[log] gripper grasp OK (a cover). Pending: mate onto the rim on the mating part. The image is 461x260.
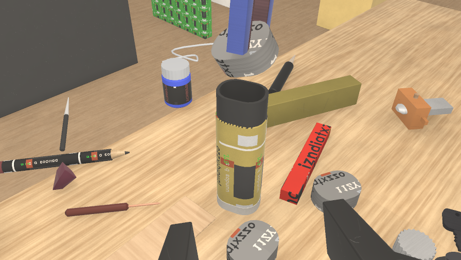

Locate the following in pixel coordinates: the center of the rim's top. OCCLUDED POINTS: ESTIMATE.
[242, 90]

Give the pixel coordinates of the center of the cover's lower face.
[250, 58]

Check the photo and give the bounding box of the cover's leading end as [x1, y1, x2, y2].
[223, 39, 278, 77]

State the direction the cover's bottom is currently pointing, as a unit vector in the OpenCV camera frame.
[0.44, 0.55, 0.71]

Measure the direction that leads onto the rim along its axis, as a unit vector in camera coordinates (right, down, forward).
[-0.01, 0.79, 0.62]

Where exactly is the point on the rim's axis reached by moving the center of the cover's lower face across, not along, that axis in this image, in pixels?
[243, 63]

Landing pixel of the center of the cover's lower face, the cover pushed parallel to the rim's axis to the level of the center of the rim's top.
[248, 85]

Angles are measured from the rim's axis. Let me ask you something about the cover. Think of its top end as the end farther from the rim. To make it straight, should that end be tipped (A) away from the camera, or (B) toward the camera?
A

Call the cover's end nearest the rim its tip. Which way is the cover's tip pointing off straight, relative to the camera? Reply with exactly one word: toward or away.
away

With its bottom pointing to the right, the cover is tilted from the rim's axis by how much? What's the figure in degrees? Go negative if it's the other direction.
26

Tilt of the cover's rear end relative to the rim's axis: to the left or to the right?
left

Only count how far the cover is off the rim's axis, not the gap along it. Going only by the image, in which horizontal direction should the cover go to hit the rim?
Leftward

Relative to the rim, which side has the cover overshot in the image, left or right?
Right

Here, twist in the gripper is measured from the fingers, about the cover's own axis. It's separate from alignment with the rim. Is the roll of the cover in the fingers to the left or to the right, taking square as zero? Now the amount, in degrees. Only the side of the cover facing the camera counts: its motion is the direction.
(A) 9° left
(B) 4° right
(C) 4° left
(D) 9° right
A

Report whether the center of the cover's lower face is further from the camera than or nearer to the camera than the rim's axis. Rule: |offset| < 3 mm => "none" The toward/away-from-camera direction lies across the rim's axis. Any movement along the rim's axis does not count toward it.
further

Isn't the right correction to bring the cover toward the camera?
Yes
